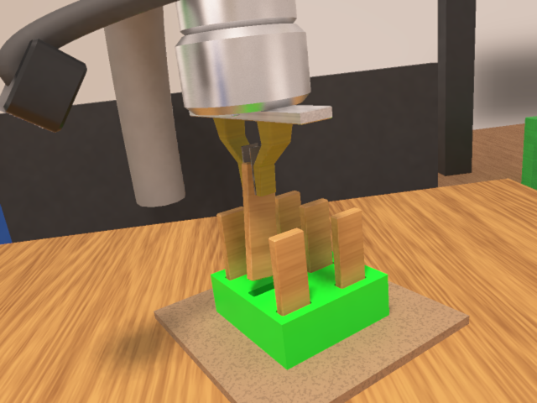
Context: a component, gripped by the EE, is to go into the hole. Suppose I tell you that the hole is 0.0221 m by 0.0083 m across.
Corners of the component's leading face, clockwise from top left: (248, 279), (272, 273), (276, 275), (252, 281)
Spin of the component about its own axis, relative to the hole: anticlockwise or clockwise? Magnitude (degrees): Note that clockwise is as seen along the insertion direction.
Anticlockwise, 1 degree
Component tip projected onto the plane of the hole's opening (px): (264, 288)
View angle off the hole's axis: 62 degrees
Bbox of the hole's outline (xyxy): [247, 280, 282, 297]
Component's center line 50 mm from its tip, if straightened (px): (253, 203)
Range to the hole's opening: 30.2 cm
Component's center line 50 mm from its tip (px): (259, 200)
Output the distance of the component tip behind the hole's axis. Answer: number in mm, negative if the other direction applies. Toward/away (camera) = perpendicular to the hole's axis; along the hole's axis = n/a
+0.9
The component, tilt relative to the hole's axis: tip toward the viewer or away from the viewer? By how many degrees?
Toward, 8 degrees
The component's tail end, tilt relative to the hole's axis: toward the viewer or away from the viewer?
Away
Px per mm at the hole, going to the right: 1.5
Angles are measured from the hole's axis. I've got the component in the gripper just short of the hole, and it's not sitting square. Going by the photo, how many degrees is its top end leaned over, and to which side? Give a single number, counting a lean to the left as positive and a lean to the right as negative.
-5°
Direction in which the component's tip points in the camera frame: [0.04, 0.98, 0.17]
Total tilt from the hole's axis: 9 degrees
